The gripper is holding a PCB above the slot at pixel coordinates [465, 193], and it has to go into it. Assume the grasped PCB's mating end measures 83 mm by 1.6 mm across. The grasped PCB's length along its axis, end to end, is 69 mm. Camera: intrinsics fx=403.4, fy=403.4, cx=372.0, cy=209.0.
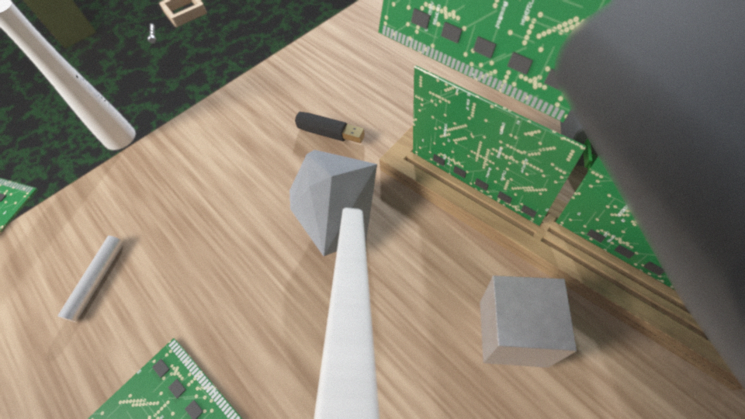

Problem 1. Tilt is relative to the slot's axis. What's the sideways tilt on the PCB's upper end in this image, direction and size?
Right, 9°
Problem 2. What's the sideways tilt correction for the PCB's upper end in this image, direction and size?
Left, 9°
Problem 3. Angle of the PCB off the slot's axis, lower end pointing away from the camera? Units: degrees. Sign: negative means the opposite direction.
-16
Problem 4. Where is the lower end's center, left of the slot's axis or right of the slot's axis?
Left
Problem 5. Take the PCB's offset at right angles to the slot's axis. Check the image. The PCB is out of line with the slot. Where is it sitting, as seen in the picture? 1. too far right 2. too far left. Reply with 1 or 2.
2
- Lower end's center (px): (462, 72)
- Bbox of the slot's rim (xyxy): [406, 157, 533, 234]
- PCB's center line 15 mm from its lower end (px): (475, 33)
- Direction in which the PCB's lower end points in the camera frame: [-0.15, 0.69, 0.71]
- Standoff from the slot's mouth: 83.5 mm
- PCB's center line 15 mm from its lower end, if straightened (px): (467, 38)
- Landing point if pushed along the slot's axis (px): (445, 191)
